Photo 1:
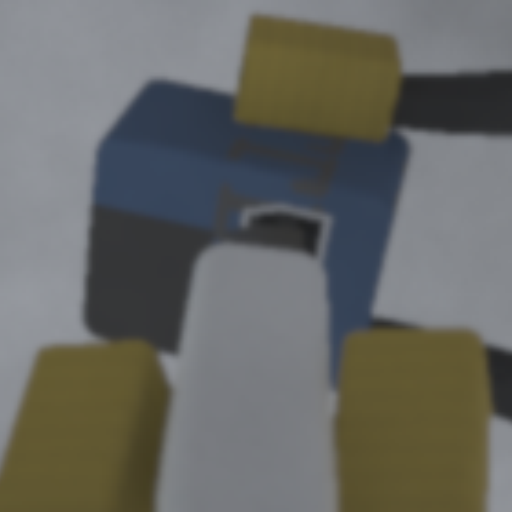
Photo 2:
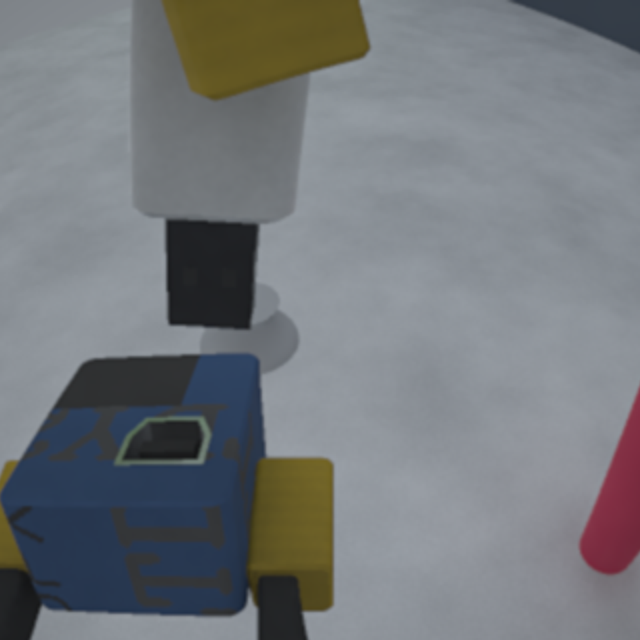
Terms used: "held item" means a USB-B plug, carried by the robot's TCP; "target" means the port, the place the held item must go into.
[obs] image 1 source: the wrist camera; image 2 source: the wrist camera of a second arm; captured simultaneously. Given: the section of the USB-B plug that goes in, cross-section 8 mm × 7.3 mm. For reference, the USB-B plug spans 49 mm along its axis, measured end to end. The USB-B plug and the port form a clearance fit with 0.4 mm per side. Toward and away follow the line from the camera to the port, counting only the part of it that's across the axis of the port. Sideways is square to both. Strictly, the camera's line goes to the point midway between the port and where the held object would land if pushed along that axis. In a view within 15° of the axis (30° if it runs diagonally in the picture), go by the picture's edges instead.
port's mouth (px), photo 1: (281, 247)
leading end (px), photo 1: (258, 262)
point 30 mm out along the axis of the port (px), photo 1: (218, 416)
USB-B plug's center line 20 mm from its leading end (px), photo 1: (250, 369)
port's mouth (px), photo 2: (166, 440)
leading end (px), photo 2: (214, 309)
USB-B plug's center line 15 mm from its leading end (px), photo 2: (218, 166)
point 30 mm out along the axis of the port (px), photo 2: (129, 171)
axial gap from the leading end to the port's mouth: 15.4 mm
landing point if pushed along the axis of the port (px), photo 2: (227, 437)
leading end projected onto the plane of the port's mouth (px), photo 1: (288, 189)
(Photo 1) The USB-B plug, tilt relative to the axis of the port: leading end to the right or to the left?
left
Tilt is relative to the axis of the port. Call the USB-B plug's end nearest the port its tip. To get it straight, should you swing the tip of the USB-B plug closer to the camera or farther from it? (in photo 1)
closer
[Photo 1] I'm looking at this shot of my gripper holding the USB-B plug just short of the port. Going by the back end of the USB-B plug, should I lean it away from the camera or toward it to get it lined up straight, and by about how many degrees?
Away from the camera, 8°
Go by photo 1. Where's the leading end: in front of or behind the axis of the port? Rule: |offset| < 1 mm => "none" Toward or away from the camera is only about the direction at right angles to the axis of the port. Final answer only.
in front
